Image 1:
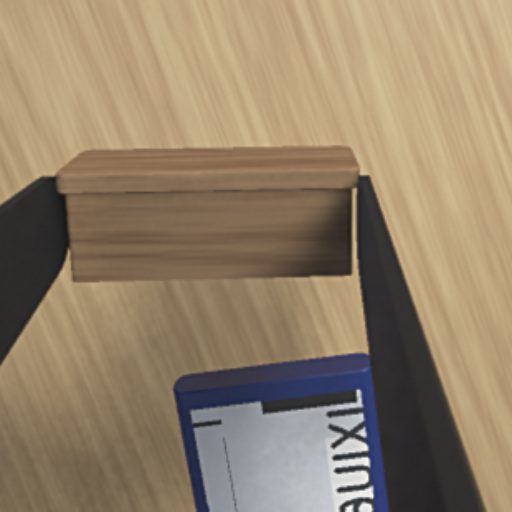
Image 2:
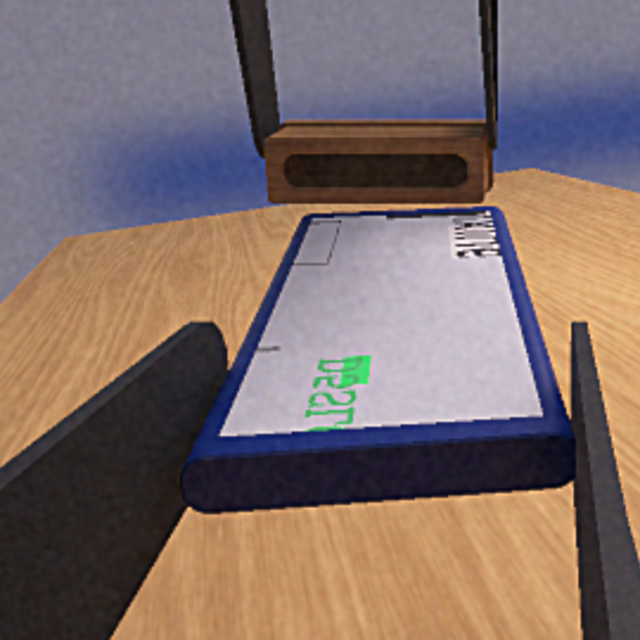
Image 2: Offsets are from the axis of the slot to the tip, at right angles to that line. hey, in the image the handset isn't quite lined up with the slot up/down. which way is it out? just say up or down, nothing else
down
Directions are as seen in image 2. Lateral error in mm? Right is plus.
12 mm
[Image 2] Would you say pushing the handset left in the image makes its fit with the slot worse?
No
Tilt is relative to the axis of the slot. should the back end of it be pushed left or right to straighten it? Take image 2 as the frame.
left
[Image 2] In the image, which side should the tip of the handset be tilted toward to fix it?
Right
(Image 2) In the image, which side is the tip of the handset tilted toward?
Left
